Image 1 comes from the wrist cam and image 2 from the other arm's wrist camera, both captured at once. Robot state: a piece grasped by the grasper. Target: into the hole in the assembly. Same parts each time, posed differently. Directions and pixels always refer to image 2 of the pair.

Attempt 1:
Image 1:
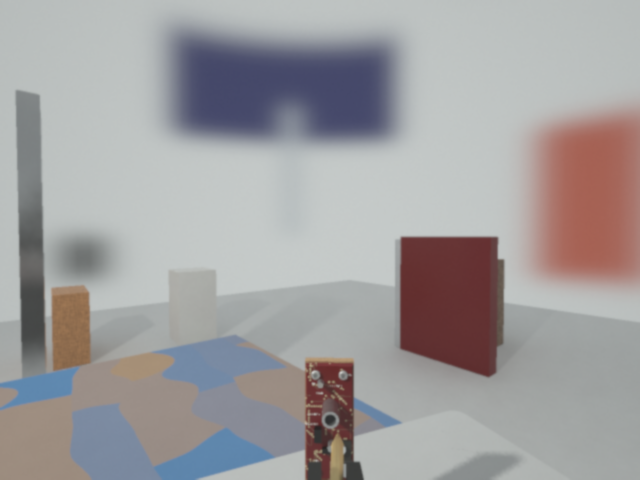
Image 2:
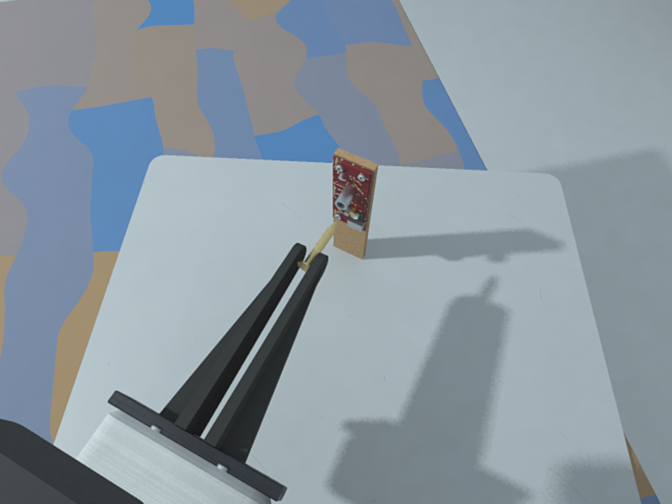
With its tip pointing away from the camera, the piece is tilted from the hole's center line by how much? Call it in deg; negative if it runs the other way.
-2.5
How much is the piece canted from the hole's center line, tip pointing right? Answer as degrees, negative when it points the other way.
1.9
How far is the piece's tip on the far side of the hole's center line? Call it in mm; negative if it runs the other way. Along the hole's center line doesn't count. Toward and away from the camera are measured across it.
-1
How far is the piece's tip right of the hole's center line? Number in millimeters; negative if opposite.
3
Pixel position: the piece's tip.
(337, 221)
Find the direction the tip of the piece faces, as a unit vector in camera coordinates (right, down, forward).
[0.51, -0.77, 0.39]

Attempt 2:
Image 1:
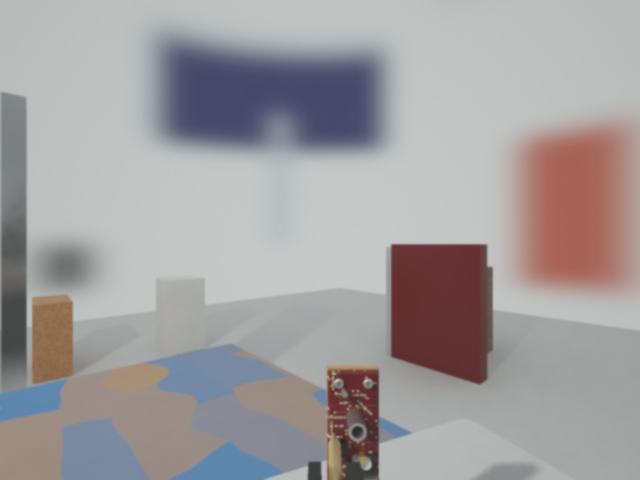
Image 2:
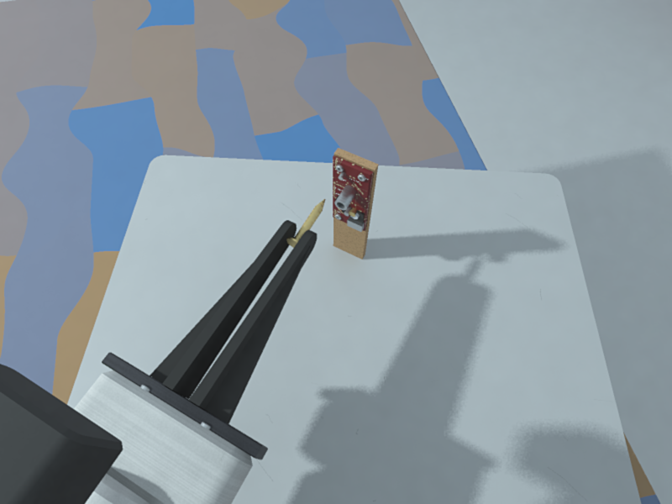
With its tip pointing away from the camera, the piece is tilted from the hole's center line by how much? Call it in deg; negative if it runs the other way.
-3.6
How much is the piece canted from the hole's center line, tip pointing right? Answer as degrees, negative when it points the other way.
0.0
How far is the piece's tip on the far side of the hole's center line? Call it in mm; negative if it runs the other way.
4
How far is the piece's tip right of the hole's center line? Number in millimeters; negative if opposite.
-10
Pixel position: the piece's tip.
(325, 199)
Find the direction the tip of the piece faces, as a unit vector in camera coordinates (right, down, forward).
[0.49, -0.79, 0.37]

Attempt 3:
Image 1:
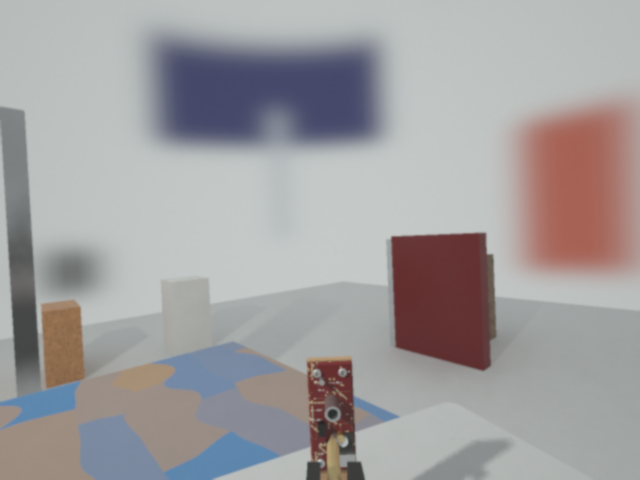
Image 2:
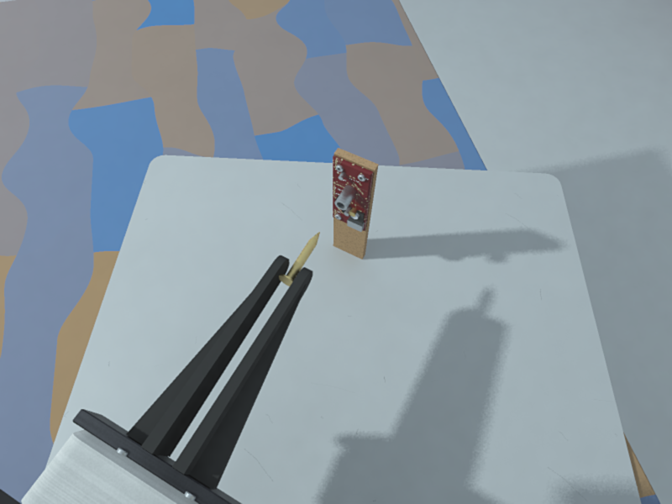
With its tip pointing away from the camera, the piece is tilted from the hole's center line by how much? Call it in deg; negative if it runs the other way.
0.0
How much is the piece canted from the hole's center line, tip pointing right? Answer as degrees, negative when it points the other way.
0.0
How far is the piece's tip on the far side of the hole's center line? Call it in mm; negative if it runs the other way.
-3
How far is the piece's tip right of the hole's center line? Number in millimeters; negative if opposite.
-2
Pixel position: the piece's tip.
(319, 232)
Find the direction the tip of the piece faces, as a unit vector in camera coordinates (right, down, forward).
[0.47, -0.77, 0.43]

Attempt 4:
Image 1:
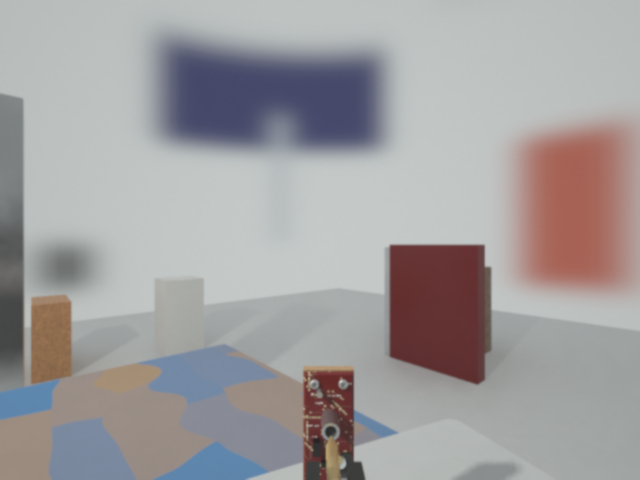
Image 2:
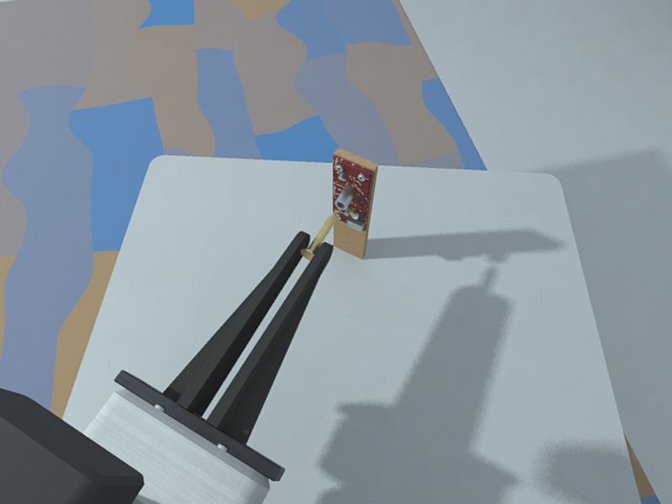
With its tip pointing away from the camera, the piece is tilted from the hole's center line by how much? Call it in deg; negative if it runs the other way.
0.0
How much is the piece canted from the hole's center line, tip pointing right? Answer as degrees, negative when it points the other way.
0.0
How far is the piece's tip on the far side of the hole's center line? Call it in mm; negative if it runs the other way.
0
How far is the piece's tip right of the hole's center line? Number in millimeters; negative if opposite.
0
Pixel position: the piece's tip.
(337, 210)
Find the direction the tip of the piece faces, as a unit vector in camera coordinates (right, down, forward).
[0.47, -0.77, 0.43]
